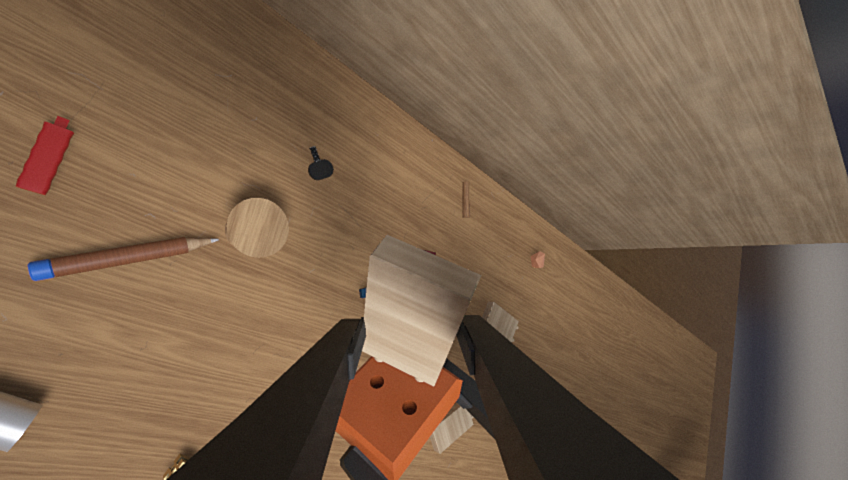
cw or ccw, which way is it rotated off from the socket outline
ccw
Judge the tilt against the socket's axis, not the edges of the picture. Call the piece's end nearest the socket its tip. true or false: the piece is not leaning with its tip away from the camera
false
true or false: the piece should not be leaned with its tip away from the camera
true
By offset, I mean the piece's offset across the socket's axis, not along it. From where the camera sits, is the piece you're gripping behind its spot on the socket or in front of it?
Behind
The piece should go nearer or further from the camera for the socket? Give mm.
Nearer, 3.6 mm.
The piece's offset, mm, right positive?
3.0 mm
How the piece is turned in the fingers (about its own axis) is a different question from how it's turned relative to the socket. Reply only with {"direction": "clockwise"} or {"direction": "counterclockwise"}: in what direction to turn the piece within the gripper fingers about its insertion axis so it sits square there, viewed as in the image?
{"direction": "counterclockwise"}
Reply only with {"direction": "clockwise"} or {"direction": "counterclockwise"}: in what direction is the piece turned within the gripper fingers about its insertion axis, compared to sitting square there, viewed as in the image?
{"direction": "clockwise"}
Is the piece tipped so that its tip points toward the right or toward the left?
Its tip points toward the left.
